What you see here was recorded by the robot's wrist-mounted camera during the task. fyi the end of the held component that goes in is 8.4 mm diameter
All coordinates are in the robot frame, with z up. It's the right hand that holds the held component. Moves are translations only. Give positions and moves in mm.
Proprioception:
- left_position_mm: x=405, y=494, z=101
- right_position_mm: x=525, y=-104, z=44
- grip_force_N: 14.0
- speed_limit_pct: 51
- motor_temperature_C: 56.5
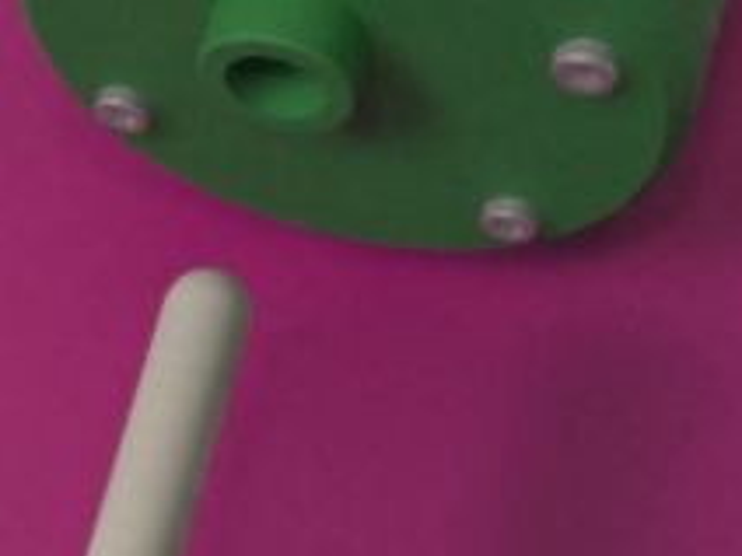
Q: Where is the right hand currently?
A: x=525, y=-104, z=44
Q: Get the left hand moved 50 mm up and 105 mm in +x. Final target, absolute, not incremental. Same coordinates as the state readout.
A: x=510, y=494, z=151
